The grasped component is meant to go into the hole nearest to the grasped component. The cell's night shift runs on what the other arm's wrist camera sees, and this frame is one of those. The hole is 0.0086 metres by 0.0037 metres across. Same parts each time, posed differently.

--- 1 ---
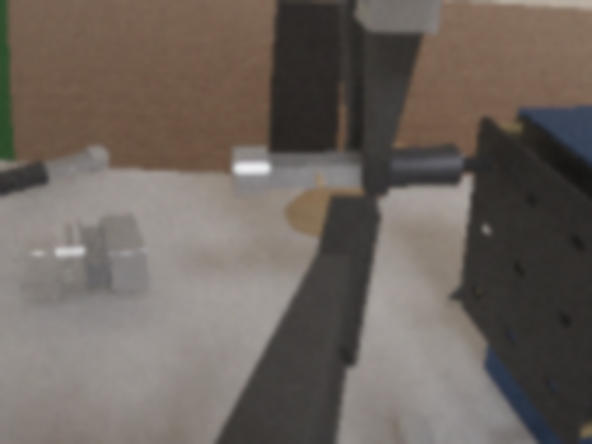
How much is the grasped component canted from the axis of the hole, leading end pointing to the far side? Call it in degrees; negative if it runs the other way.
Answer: 0

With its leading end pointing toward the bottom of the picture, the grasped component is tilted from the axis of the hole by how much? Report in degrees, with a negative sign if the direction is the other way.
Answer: 0
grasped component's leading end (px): [491, 163]
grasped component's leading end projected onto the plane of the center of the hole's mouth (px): [492, 163]

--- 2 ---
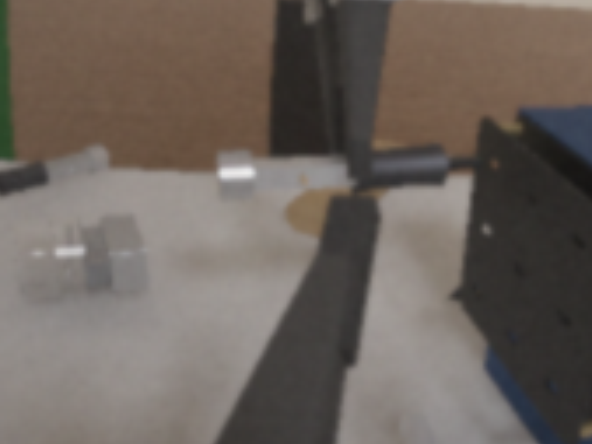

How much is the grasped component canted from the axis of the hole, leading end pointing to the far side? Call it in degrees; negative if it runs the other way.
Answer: -1

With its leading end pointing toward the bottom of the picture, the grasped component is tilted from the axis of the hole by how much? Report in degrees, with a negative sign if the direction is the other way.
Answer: -2
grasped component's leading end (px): [478, 161]
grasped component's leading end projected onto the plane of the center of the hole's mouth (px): [489, 161]

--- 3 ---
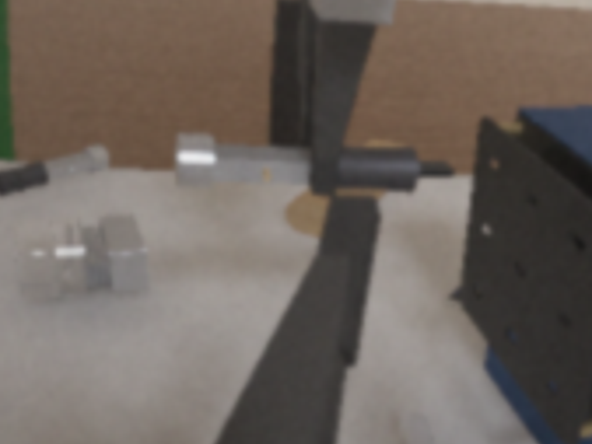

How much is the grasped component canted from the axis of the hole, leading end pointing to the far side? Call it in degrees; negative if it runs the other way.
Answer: +3

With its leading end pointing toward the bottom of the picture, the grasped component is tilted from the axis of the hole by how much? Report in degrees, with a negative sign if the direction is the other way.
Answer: +3
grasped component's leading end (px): [450, 170]
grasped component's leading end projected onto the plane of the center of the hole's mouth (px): [500, 167]

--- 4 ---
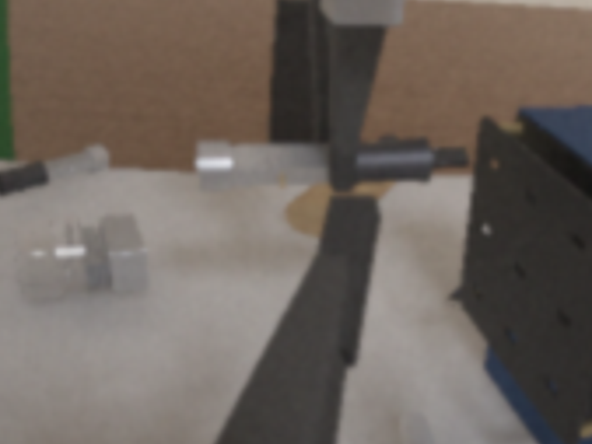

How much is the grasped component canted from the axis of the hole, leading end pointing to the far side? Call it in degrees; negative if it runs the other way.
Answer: -5

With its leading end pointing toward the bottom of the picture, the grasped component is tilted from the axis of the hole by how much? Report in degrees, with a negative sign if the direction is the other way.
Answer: -1
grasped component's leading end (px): [466, 157]
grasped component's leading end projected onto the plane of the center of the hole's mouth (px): [496, 156]
